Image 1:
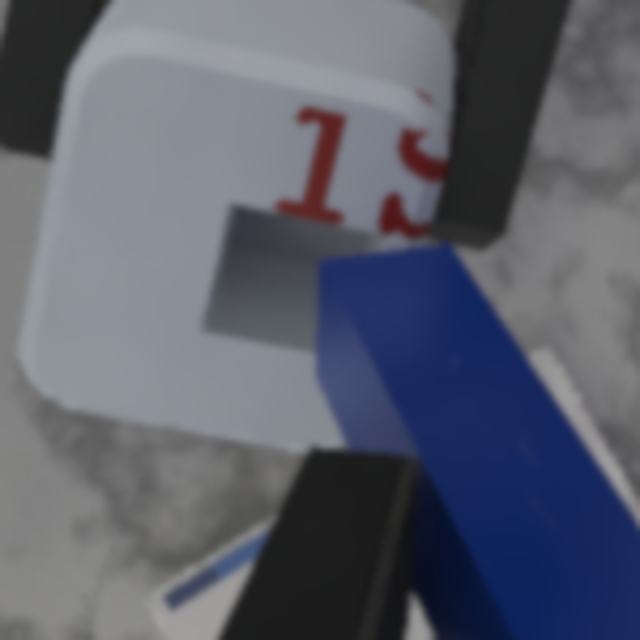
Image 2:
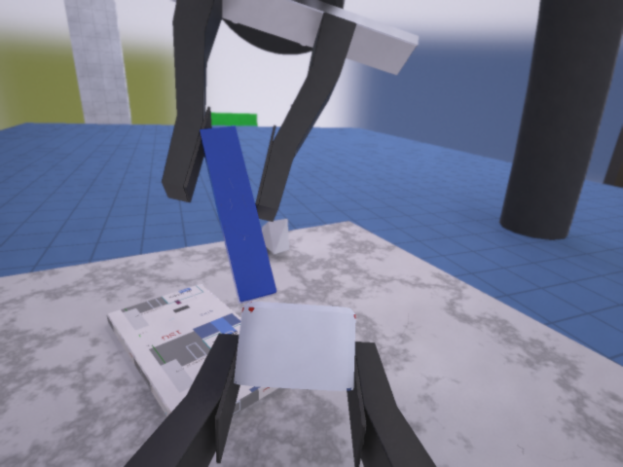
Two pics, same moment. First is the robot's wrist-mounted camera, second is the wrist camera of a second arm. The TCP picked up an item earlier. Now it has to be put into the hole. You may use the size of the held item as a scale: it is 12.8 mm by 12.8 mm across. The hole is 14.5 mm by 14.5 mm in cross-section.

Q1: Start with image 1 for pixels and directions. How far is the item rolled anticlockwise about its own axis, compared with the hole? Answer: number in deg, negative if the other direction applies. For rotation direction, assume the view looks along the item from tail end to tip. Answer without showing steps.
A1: 11
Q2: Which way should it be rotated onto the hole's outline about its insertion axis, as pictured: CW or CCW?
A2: CW
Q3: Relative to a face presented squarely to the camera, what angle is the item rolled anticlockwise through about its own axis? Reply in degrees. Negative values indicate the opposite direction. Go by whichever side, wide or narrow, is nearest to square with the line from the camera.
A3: -26
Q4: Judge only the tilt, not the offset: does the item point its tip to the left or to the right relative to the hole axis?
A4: left
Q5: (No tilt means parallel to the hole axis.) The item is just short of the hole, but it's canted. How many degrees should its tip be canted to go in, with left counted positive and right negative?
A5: -19°
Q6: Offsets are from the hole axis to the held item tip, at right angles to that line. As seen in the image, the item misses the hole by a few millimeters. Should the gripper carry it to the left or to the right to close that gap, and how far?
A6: To the left, 8.9 mm
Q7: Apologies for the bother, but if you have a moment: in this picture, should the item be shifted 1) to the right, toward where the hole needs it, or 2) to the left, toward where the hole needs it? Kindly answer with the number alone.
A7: 2
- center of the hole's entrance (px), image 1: [291, 283]
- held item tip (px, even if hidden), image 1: [382, 307]
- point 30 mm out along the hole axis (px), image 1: [245, 479]
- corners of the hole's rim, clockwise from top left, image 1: [230, 202], [382, 234], [349, 360], [200, 331]
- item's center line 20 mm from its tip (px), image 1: [446, 423]
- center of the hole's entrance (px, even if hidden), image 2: [282, 307]
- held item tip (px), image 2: [257, 298]
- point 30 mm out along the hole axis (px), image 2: [289, 226]
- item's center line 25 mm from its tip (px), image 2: [241, 231]
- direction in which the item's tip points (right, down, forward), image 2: [0.26, 0.95, -0.16]
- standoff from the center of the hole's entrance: 2.5 mm
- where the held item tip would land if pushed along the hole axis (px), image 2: [256, 305]
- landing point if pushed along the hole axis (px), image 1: [383, 294]
